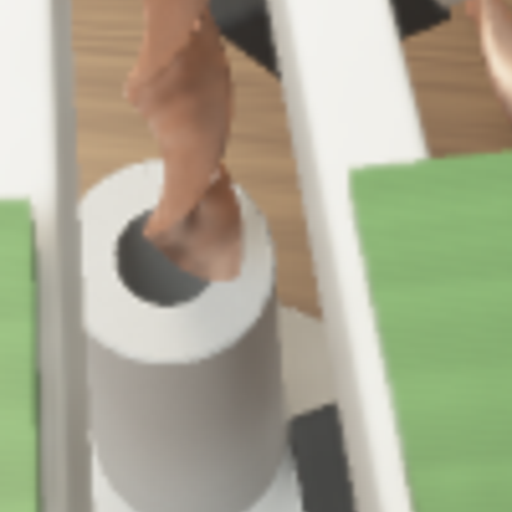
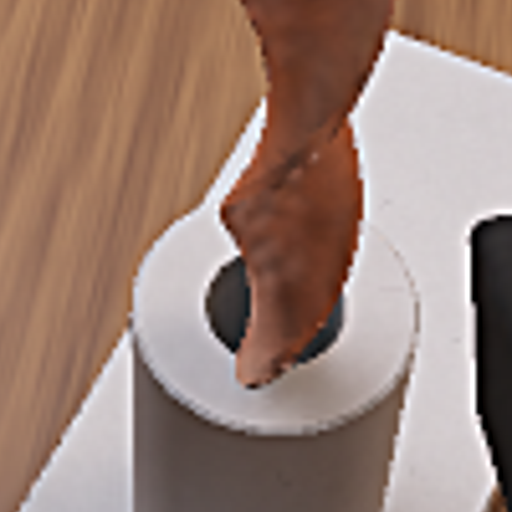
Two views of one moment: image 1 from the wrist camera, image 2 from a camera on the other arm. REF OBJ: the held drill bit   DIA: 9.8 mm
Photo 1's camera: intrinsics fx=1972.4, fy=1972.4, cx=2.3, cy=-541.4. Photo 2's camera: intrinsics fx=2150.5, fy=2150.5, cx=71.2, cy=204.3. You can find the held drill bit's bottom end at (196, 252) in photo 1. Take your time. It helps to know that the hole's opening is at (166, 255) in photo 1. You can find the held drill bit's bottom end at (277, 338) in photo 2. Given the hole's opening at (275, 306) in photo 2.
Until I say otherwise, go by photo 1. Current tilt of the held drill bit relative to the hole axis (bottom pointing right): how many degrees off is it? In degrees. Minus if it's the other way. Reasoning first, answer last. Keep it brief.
Bottom at (196, 252)
30 mm back along its center line: (177, 81)
If it were straight, that would be at (177, 81)
The difference has a component of 0.0 px right
At about 11.15 px/mm, that's 0.0 / 11.15 = 0.0 mm
Its tail end leans asin(0.0 / 30) = 0° that way
Answer: 0

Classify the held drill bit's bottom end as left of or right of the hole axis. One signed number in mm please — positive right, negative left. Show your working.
Bottom at (196, 252), hole at (166, 255)
Gap along the axis ≈ 0.1 mm
Pushed straight in, it lands at (196, 253)
Its miss has a component of 29.6 px right
Scale that way ≈ 10.06 px/mm
Offset = 29.6 / 10.06 = 2.9 mm
Answer: 2.9

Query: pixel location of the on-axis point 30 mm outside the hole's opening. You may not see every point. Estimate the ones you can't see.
(144, 84)

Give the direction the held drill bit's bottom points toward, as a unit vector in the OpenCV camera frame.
[0.12, 0.77, 0.63]

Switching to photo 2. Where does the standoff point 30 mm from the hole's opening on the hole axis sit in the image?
(300, 52)

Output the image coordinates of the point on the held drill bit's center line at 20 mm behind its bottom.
(293, 181)

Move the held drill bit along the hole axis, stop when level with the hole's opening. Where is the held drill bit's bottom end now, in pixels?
(277, 339)

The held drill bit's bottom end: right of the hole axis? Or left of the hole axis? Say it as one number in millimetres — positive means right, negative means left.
0.4
